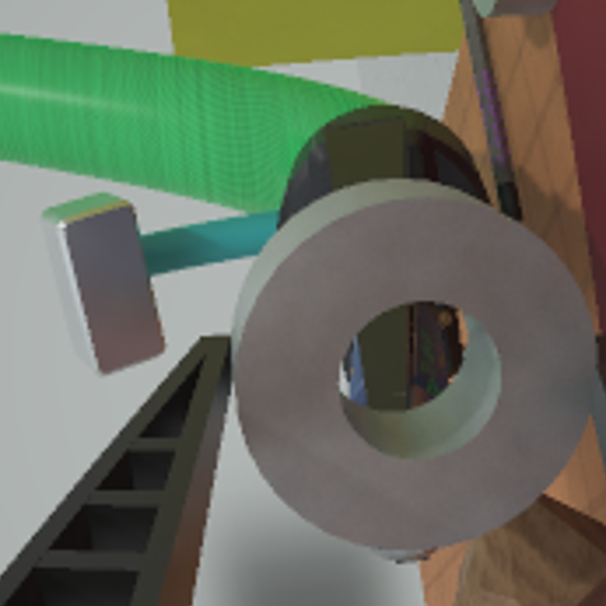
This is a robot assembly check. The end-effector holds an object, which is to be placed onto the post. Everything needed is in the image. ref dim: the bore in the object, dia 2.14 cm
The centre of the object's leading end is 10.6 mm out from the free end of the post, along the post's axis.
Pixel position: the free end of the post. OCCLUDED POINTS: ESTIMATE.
[403, 518]

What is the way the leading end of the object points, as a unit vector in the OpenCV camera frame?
[-0.17, -0.27, 0.95]

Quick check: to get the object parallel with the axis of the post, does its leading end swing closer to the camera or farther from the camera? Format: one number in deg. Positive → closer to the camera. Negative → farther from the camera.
0

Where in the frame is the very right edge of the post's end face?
[445, 517]

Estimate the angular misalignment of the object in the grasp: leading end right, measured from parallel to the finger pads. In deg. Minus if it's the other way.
-9

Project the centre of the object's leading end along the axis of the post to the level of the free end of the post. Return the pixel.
[395, 324]

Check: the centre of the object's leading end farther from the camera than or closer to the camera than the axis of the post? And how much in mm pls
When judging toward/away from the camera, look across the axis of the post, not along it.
33 mm closer

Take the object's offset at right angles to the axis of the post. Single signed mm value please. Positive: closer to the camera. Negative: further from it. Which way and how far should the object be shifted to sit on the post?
-33

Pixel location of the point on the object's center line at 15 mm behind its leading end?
[414, 371]

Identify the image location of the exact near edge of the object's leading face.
[391, 178]

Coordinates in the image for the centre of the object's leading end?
[395, 342]

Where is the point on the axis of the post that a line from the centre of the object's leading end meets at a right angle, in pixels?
[404, 546]

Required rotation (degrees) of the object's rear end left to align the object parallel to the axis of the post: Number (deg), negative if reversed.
9

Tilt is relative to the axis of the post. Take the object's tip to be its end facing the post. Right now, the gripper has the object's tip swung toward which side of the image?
Left
